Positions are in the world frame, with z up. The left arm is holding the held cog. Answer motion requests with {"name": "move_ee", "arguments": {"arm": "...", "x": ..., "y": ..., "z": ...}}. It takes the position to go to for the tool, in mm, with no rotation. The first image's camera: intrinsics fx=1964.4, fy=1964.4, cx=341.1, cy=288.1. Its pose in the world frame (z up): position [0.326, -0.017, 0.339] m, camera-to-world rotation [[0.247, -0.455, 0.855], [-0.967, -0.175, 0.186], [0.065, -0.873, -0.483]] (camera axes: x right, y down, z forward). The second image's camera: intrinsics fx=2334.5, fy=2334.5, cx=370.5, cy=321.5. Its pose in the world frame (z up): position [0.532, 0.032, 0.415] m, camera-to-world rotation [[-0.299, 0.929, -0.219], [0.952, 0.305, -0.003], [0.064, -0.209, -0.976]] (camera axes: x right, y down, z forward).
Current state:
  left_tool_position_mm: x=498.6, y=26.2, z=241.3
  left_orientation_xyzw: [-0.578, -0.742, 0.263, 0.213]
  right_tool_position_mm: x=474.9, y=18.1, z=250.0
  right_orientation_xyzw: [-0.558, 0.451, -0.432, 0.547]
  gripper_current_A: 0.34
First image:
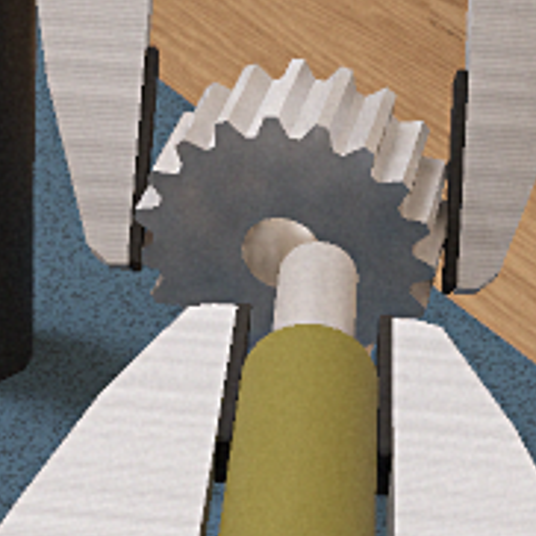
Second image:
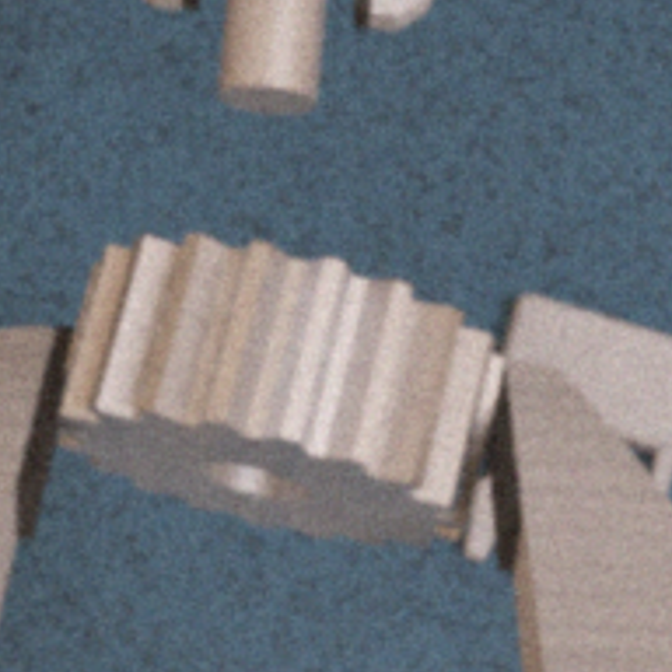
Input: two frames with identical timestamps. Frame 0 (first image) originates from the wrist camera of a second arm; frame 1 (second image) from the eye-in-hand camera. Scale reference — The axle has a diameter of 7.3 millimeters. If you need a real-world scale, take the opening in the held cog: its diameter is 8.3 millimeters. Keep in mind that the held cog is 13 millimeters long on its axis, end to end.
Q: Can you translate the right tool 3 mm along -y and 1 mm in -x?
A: {"name": "move_ee", "arguments": {"arm": "right", "x": 473.9, "y": 15.1, "z": 250.0}}
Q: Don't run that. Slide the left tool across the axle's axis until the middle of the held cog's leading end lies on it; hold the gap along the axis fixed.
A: {"name": "move_ee", "arguments": {"arm": "left", "x": 499.6, "y": 22.5, "z": 246.6}}
